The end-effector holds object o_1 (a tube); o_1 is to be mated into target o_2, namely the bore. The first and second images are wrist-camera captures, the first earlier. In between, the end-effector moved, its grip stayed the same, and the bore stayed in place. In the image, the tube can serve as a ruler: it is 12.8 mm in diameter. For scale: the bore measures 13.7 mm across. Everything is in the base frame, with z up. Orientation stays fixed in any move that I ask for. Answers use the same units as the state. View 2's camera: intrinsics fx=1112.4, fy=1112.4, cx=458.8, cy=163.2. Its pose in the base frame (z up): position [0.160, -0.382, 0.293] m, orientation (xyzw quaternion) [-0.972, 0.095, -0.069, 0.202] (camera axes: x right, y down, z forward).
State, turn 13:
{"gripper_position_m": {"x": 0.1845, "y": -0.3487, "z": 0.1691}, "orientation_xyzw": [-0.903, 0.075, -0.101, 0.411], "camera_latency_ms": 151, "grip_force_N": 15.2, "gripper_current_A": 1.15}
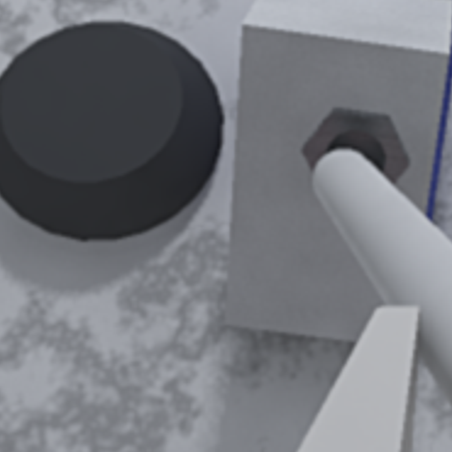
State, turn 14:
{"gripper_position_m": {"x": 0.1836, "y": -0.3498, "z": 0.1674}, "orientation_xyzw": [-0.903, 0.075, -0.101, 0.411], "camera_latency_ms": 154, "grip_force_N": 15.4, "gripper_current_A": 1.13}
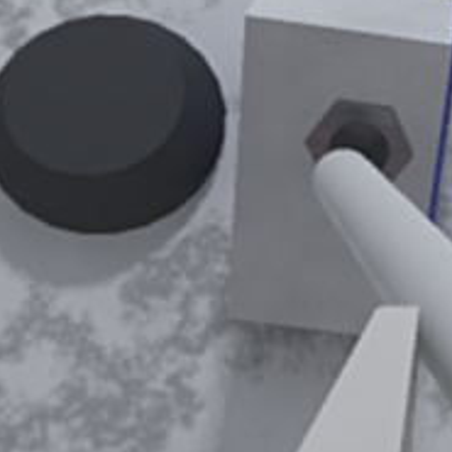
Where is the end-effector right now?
{"x": 0.1836, "y": -0.3498, "z": 0.1674}
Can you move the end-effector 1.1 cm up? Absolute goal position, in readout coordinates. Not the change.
{"x": 0.1836, "y": -0.3498, "z": 0.1784}
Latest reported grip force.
15.4 N
